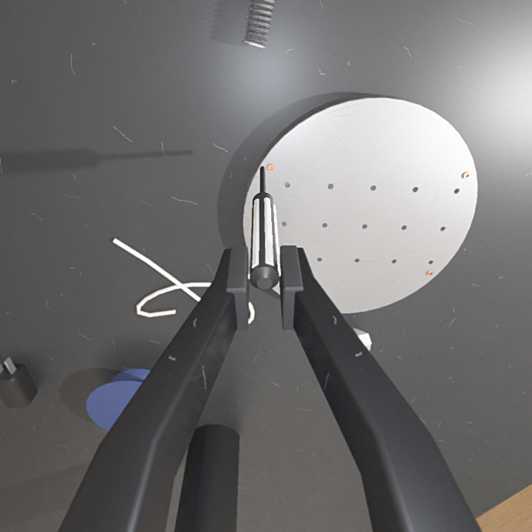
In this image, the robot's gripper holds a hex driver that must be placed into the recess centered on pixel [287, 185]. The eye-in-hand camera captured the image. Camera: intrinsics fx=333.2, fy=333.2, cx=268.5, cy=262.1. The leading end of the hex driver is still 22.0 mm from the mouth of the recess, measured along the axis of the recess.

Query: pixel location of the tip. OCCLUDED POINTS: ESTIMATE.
(262, 168)
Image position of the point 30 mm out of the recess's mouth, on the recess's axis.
(291, 200)
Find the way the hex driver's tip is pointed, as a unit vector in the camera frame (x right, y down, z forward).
[-0.02, -0.61, 0.80]
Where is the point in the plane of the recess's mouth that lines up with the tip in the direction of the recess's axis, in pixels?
(261, 159)
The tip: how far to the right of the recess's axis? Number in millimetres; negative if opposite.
-14.6
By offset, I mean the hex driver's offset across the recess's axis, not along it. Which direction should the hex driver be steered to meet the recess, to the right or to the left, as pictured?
It should be steered to the right.
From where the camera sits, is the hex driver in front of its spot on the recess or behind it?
in front
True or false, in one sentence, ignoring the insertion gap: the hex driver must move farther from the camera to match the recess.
True, it must move farther from the camera.
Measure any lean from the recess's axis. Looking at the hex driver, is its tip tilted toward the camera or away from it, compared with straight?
toward
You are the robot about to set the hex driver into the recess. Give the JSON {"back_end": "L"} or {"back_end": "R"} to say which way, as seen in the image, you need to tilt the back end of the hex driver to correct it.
{"back_end": "R"}
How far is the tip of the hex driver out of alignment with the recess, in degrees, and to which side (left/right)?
2 degrees, right
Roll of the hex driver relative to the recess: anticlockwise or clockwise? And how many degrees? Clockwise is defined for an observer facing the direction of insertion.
Can't tell exactly from this view: somewhere between 3° clockwise and 48° anticlockwise. I'd look again from closer, or from another side.
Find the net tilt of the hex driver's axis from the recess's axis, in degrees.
5
